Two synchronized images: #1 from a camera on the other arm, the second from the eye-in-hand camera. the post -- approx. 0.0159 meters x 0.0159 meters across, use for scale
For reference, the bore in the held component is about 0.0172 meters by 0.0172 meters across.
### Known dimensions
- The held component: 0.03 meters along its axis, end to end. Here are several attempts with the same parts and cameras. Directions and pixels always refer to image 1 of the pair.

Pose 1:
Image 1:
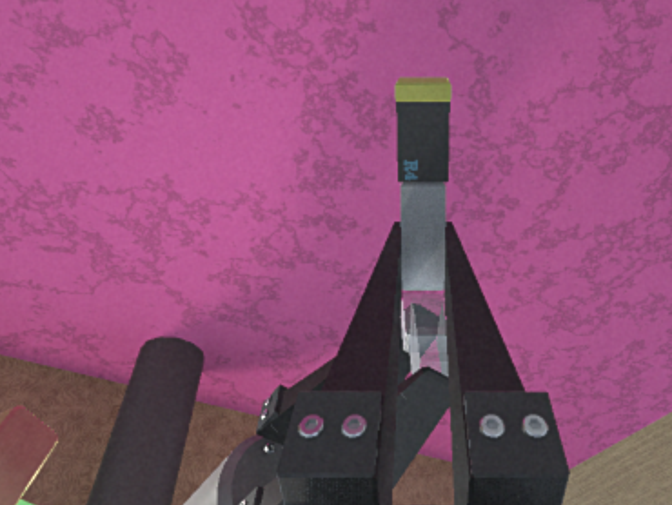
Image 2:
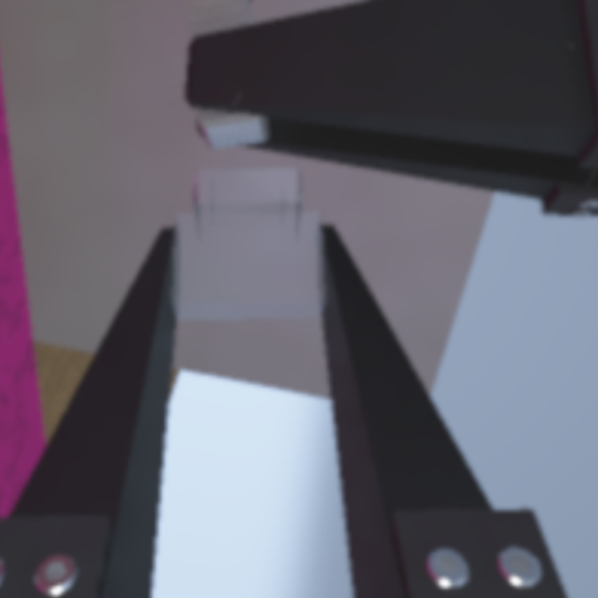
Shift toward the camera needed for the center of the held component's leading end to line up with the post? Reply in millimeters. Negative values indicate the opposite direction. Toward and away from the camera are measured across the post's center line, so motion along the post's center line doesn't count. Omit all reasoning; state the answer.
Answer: -1.0
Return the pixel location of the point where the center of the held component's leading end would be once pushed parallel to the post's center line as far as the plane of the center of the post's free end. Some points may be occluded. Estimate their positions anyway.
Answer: (434, 283)
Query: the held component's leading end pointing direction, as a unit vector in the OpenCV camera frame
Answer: [0.11, -0.91, -0.40]

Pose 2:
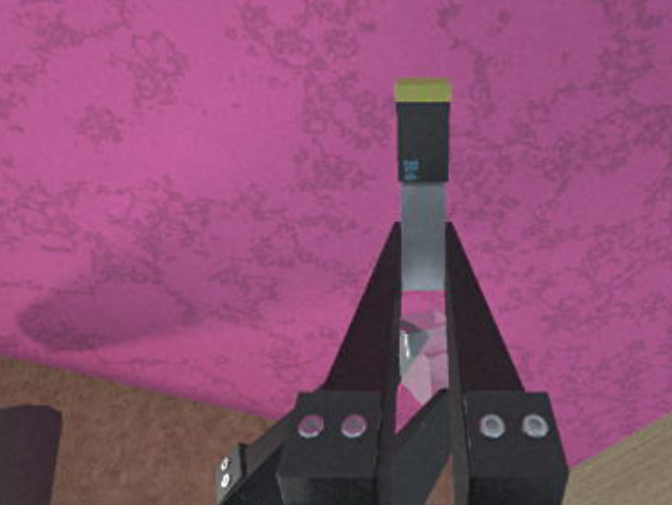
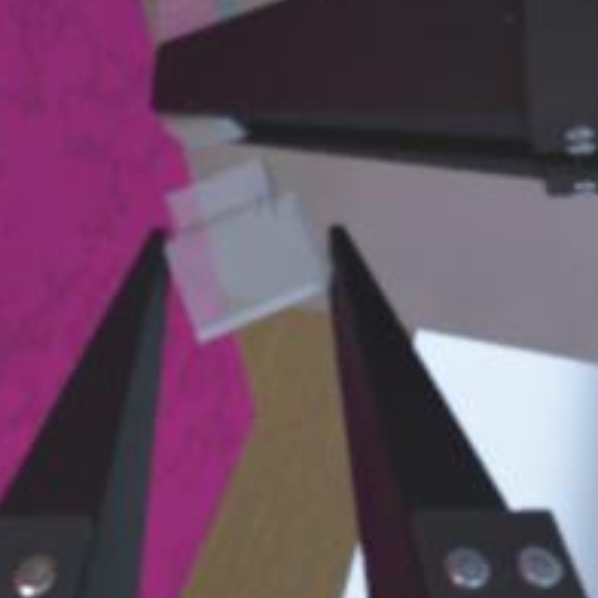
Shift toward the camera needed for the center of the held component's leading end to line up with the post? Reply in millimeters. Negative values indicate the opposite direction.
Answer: -1.8
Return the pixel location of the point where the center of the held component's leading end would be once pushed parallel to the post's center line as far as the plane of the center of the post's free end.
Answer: (424, 284)
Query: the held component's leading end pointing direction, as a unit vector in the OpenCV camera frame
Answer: [-0.09, -1.00, 0.00]

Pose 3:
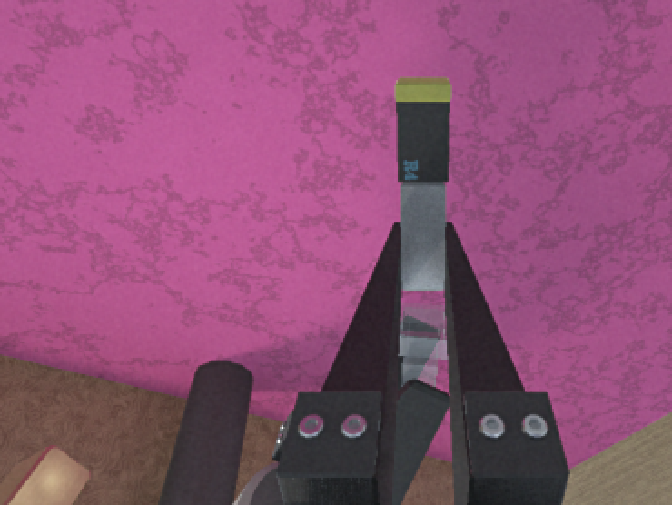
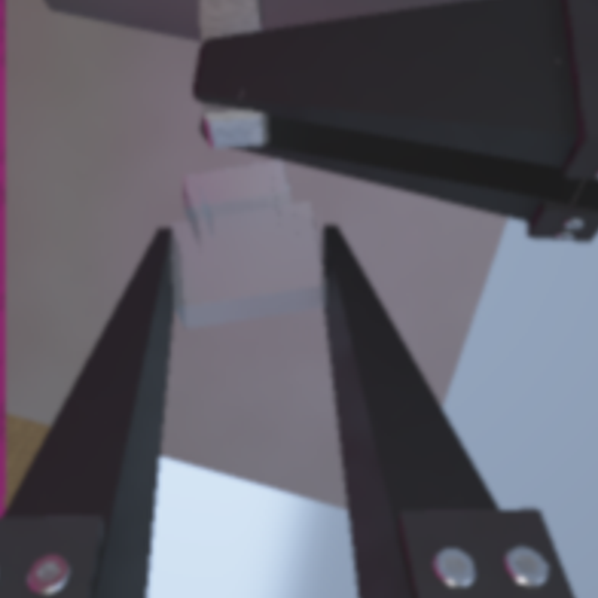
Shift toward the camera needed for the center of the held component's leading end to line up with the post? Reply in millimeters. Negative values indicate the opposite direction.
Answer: 0.0
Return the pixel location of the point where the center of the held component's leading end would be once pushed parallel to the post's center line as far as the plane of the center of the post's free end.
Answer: (423, 281)
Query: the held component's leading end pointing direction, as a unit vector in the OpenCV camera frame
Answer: [0.05, -0.97, -0.26]

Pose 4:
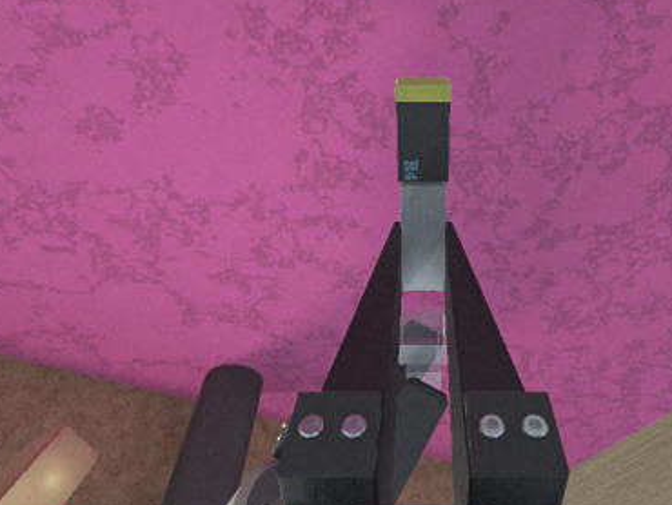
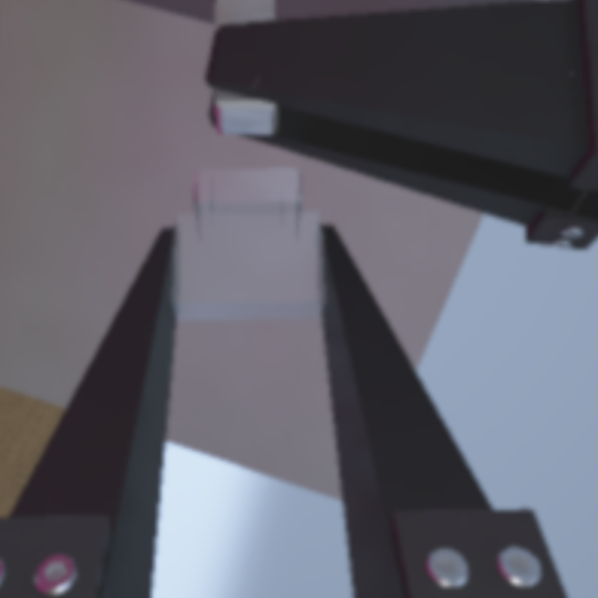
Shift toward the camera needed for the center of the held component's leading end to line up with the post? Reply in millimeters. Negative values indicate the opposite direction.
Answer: 0.0
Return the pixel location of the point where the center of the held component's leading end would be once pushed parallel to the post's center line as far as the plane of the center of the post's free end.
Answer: (423, 281)
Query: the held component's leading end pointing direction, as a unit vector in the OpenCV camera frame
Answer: [0.00, -0.95, -0.32]

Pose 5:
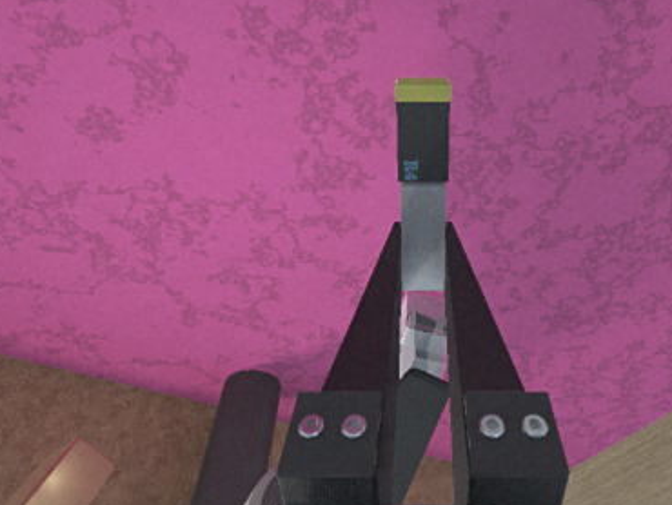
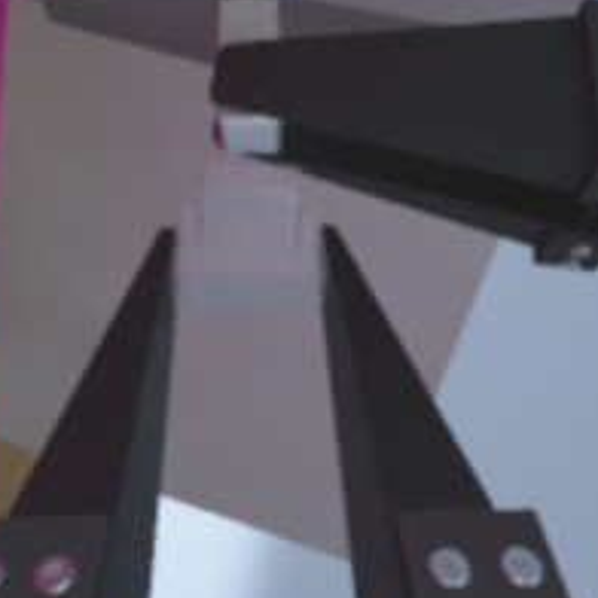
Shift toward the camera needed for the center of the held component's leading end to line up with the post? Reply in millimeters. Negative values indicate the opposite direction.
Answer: +0.5
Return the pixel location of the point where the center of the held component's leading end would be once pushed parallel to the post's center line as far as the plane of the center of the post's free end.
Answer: (436, 281)
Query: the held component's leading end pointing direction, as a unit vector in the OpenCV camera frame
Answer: [0.30, -0.90, -0.32]

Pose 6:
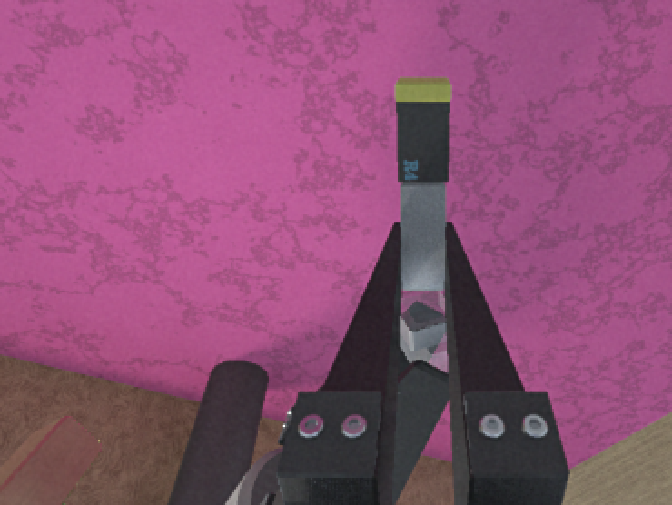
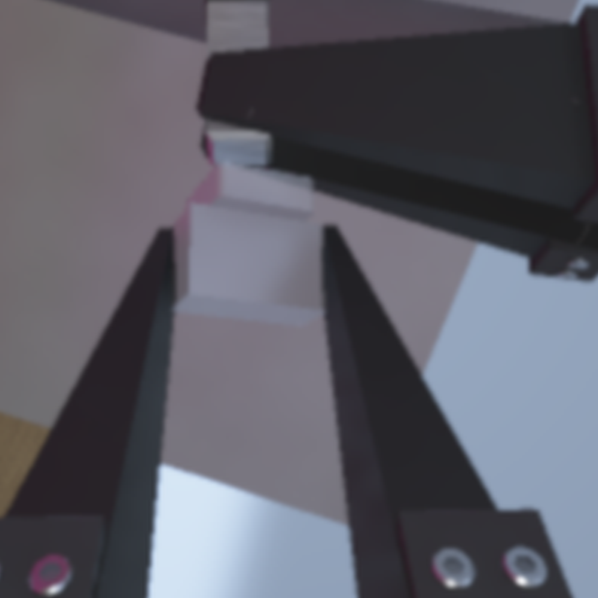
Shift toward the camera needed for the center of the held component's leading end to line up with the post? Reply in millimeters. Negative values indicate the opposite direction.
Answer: -1.8
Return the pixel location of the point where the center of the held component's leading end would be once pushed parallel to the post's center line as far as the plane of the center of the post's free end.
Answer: (428, 284)
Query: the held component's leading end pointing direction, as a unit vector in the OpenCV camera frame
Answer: [-0.02, -0.95, -0.33]
